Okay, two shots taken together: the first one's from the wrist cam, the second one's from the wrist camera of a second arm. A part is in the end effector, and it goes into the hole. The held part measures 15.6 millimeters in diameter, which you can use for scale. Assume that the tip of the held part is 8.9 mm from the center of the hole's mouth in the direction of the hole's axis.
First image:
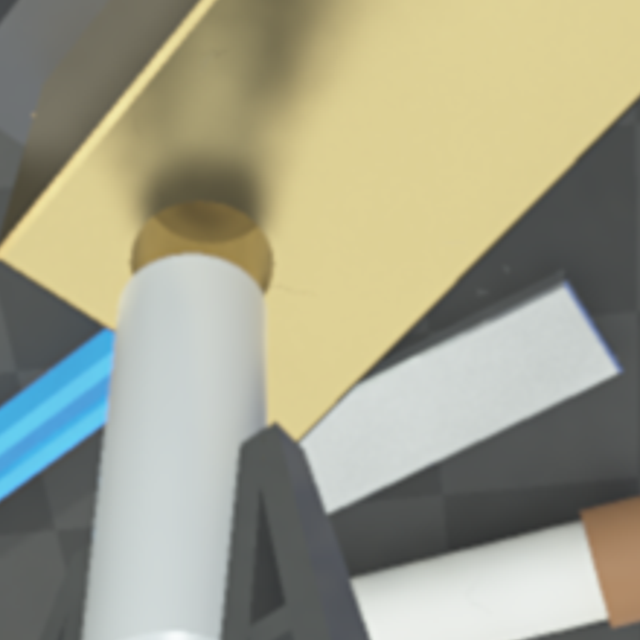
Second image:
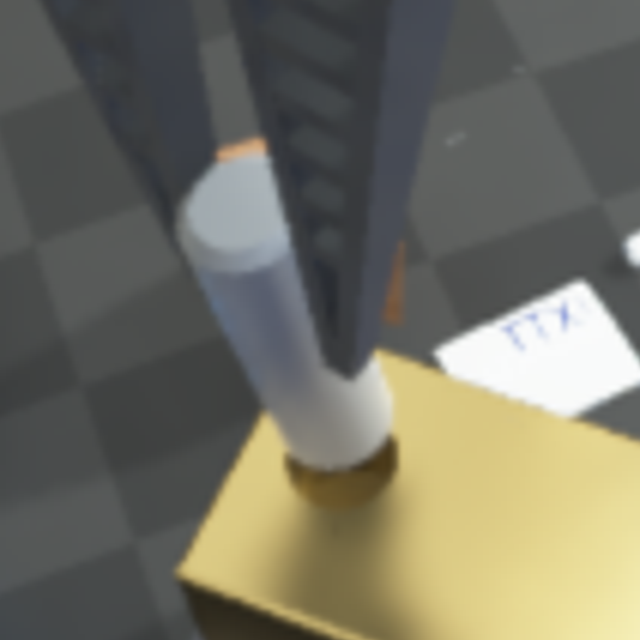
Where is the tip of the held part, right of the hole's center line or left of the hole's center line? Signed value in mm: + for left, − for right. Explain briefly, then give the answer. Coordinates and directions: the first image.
Leading end at (193, 303), hole at (202, 264)
Gap along the axis ≈ 8.9 mm
Pushed straight in, it lands at (197, 260)
Its miss has a component of 5.0 px left
Scale that way ≈ 9.18 px/mm
Offset = 5.0 / 9.18 = 0.5 mm
So: 0.5
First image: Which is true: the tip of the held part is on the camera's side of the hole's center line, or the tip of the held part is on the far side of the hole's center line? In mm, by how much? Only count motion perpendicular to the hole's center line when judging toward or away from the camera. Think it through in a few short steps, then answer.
The first image: leading end at (193, 303), hole at (202, 264)
The second image: leading end at (337, 422), hole at (341, 458)
Let g be the gap along the axis, d the offset away from the first image's camera, and s the offset to the right in the first image
s ≈ -0.5 mm
In the first image it looks 4.2 mm out along the axis: 0.52 g + 0.86 d = 4.2
In the second image it looks 0.5 mm across the axis (right is positive): -1.0 d - 0.06 s = 0.5
Solving: g = 8.9 mm, d = -0.5 mm
So: camera's side, 0.5 mm
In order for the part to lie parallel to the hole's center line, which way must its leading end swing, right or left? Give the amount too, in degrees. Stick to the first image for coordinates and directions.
right, 1°
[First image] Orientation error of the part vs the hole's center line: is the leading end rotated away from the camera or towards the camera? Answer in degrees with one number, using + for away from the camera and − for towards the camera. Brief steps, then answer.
Leading end at (193, 303)
30 mm back along its center line: (182, 508)
If it were straight, that would be at (177, 481)
The difference has a component of 27.7 px away from the camera
At about 8.64 px/mm, that's 27.7 / 8.64 = 3.2 mm
Its back end leans asin(3.2 / 30) = 6° that way, so its leading end points towards the camera
So: -6
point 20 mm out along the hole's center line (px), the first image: (193, 367)
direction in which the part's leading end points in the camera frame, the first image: [-0.02, -0.63, 0.78]
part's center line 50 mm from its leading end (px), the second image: (247, 219)
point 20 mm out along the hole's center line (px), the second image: (325, 383)
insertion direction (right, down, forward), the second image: [-0.03, 0.43, 0.90]
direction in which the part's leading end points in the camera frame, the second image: [0.07, 0.38, 0.92]
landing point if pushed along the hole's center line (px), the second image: (344, 454)
